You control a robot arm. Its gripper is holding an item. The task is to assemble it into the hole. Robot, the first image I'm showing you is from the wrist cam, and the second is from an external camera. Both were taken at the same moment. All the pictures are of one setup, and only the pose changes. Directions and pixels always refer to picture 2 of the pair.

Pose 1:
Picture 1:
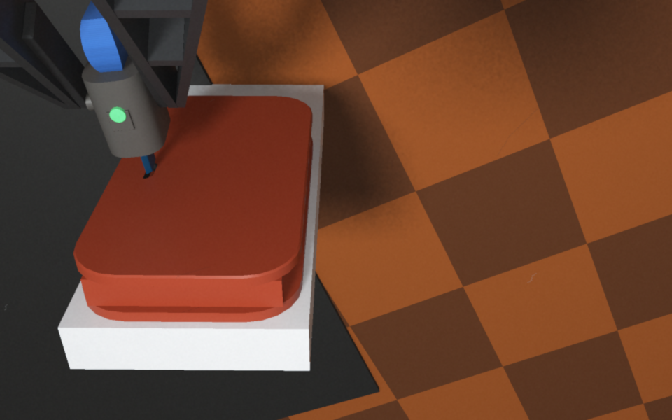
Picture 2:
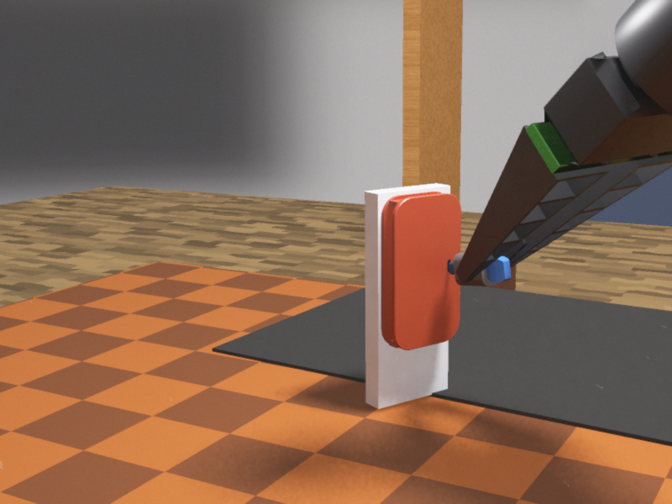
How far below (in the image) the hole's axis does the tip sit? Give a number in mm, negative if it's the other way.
1.2
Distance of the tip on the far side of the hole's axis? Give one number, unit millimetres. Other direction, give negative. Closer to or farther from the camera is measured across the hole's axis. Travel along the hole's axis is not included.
0.4
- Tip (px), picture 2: (449, 268)
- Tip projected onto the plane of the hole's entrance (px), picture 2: (448, 268)

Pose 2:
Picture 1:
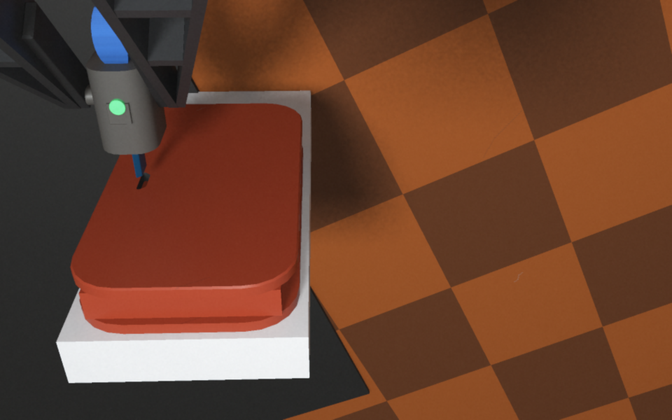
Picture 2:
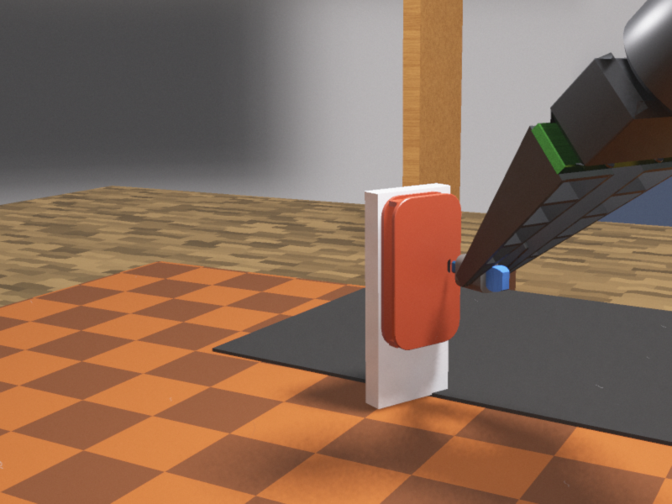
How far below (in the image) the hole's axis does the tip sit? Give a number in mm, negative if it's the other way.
0.0
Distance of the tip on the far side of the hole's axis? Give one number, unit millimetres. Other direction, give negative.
0.0
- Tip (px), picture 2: (452, 266)
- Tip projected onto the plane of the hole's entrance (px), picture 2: (448, 266)

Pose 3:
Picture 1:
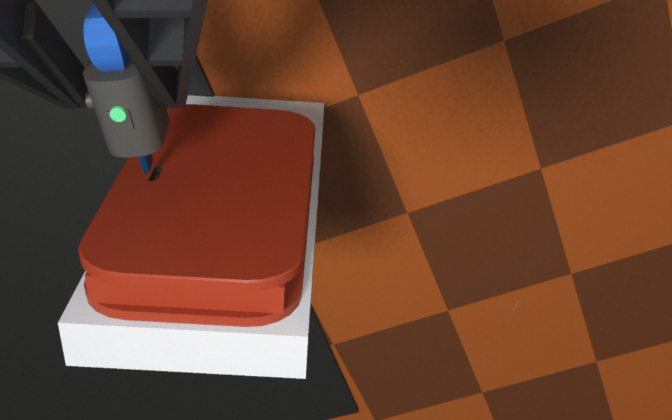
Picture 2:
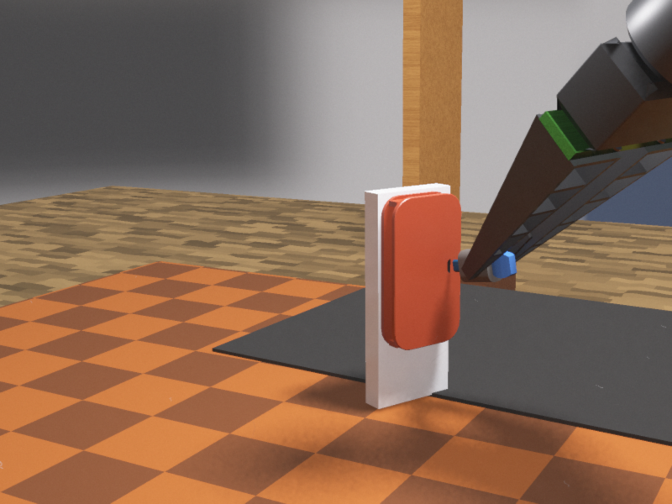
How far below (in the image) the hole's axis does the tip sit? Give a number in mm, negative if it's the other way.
-0.7
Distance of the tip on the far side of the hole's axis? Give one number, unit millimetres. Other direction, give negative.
1.4
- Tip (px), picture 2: (453, 266)
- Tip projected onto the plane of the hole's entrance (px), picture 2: (451, 265)

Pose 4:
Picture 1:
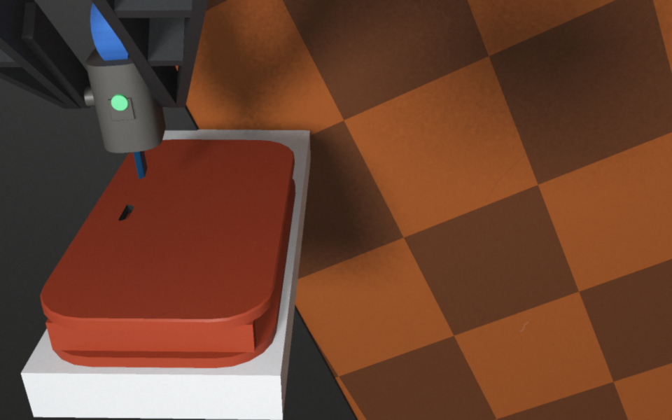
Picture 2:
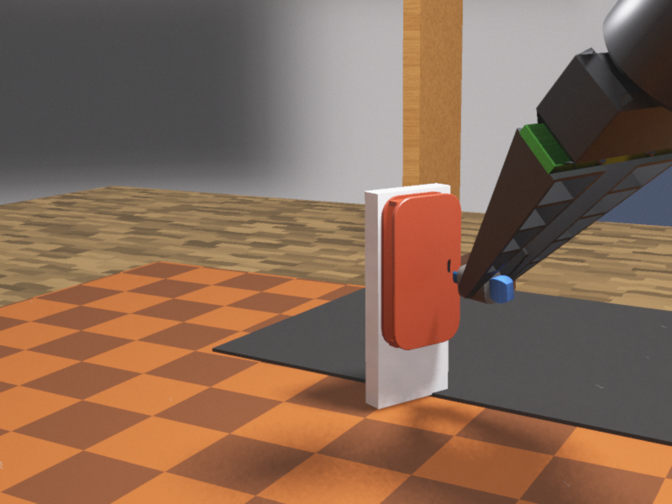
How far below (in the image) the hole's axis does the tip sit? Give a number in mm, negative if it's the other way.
5.4
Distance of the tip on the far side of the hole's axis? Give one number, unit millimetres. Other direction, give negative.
-2.5
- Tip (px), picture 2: (453, 277)
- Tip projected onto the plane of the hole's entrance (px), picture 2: (443, 274)

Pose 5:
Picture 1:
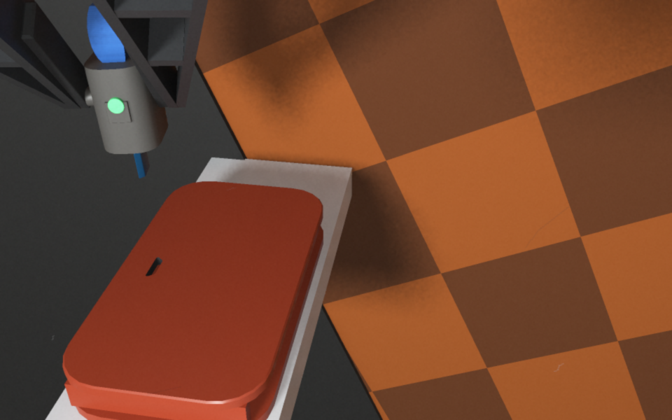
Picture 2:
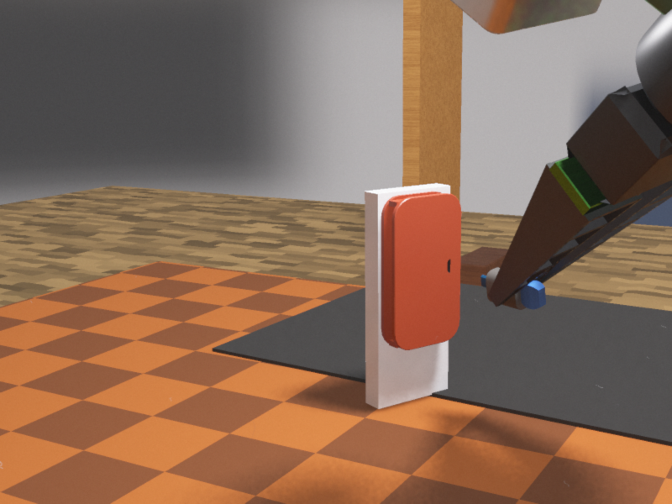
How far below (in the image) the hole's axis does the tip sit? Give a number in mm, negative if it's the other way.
3.4
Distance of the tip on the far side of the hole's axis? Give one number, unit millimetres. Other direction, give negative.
0.9
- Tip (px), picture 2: (481, 281)
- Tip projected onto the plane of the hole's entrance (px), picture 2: (448, 272)
